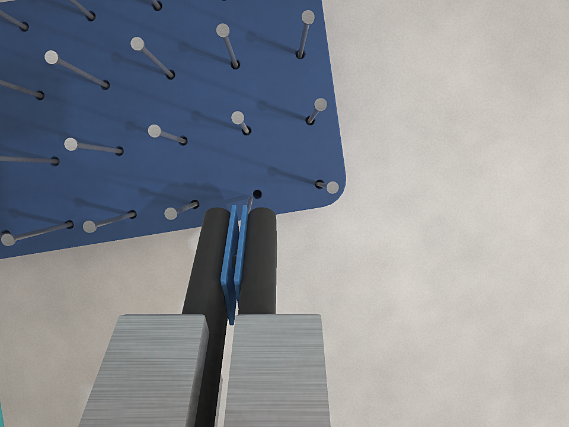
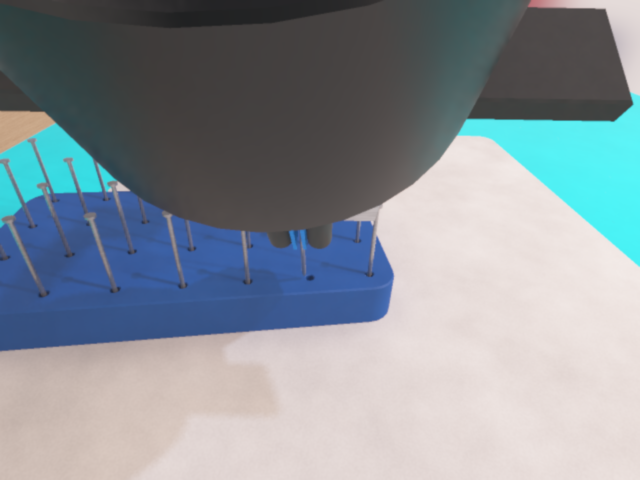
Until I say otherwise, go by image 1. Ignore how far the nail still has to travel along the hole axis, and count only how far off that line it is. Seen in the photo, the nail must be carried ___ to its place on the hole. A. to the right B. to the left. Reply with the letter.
A
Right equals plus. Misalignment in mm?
-3 mm
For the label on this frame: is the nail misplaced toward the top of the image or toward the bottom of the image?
Bottom
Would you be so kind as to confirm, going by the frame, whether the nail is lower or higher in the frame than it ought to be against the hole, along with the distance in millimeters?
Lower, 1 mm
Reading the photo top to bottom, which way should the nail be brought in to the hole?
Toward the top
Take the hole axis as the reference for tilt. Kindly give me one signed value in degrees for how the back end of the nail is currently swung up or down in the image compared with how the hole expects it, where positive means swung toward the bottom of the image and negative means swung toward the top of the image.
+17°
